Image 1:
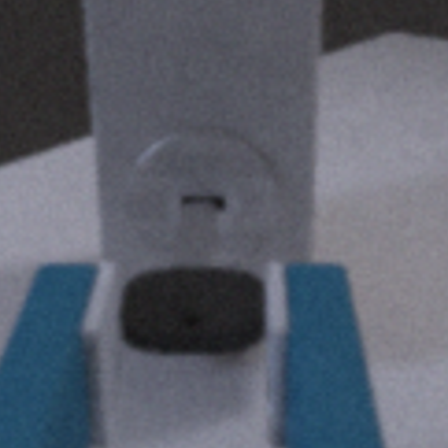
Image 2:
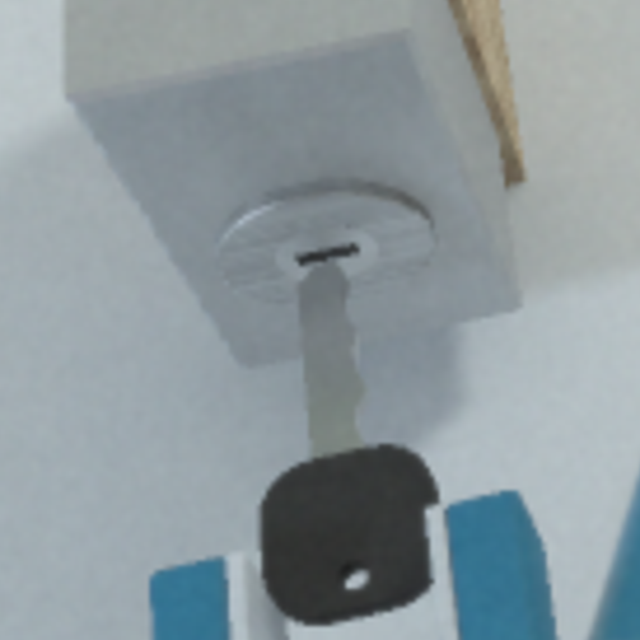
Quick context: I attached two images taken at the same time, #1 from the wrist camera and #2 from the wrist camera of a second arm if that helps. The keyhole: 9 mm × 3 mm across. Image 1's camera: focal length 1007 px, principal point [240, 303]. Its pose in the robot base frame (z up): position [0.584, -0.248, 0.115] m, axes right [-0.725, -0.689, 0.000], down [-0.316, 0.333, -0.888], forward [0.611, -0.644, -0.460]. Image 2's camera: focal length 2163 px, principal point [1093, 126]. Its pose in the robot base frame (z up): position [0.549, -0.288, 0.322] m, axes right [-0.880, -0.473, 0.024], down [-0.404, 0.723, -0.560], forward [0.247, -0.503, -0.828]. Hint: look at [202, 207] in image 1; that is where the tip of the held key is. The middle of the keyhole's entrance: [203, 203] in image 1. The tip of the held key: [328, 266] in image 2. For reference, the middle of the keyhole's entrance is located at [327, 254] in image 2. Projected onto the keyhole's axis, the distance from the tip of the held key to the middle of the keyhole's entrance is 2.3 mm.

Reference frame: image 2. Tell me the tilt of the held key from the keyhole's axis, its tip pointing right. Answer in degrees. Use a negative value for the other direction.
0
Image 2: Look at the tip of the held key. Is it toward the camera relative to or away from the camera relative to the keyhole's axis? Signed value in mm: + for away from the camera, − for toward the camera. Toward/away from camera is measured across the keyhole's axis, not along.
0
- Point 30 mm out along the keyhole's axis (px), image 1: [197, 265]
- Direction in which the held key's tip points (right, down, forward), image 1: [0.00, -0.46, 0.89]
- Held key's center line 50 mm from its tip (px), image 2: [355, 570]
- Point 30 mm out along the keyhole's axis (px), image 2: [343, 429]
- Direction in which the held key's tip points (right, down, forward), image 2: [-0.26, -0.80, 0.53]
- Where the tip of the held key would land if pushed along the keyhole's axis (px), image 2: [327, 254]
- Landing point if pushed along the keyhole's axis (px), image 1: [203, 203]
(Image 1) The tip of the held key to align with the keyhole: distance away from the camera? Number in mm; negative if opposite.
0
